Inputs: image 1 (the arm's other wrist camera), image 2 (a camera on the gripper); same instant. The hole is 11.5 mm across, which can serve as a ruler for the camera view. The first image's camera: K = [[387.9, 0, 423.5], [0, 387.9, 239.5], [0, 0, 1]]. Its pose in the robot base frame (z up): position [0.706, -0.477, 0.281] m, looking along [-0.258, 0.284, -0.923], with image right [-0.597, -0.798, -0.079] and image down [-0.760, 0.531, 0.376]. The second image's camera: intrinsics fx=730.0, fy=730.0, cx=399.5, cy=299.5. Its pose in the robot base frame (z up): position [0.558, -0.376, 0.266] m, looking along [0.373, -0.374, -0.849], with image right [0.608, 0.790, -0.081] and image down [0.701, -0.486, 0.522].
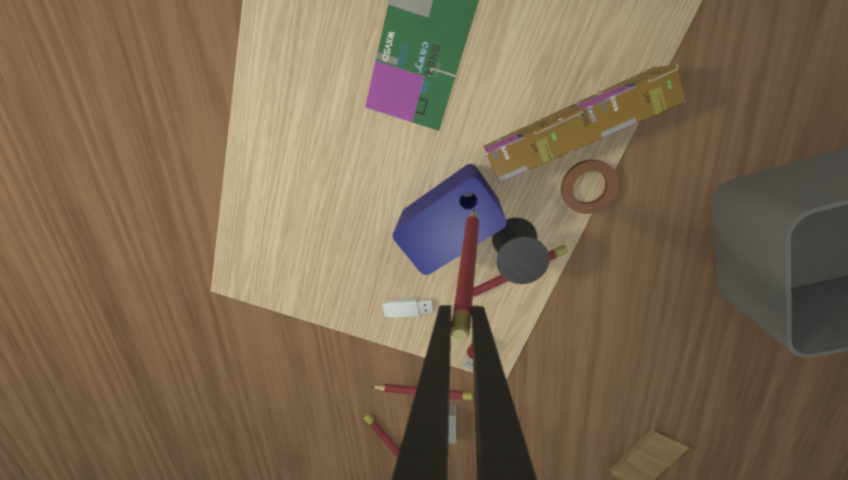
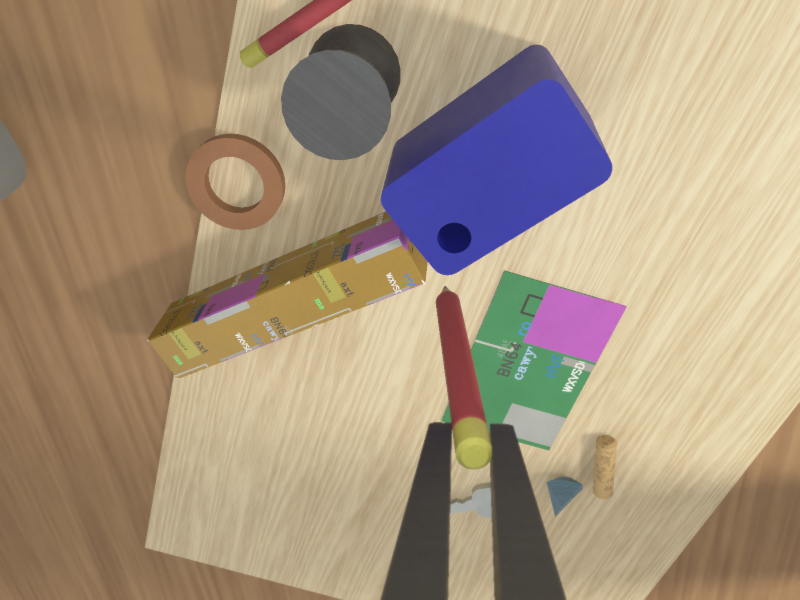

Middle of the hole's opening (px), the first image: [468, 200]
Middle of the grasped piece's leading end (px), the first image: [473, 209]
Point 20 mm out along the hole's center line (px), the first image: [469, 210]
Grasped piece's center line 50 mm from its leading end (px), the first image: [467, 262]
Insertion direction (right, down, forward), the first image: [0.08, -0.38, 0.92]
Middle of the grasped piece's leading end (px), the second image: [445, 287]
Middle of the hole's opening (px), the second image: [454, 238]
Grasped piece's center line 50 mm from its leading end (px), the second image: [457, 356]
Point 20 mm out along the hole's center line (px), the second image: [453, 267]
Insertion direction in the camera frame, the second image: [0.08, -0.52, 0.85]
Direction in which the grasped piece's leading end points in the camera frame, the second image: [0.00, -0.35, 0.94]
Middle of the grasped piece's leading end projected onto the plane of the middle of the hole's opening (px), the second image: [447, 246]
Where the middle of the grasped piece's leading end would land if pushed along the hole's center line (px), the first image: [472, 196]

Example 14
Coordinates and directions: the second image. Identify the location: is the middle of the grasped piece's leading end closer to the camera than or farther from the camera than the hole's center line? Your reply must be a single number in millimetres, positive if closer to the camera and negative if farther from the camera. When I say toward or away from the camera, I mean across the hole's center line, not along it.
-3

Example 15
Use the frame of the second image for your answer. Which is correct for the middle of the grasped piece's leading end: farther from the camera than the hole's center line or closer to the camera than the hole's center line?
Farther

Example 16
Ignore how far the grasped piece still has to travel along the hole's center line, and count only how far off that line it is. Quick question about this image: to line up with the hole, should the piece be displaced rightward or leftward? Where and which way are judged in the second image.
It should be displaced rightward.

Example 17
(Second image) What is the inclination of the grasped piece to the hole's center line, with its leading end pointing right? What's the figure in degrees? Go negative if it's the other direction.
-5

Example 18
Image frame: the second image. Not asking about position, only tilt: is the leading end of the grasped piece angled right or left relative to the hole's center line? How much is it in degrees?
Left, 5°

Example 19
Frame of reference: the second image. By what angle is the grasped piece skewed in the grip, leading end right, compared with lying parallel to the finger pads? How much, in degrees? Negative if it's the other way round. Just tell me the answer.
-5

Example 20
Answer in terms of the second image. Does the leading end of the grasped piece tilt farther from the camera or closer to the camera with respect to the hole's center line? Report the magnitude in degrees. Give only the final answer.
Farther, 11°
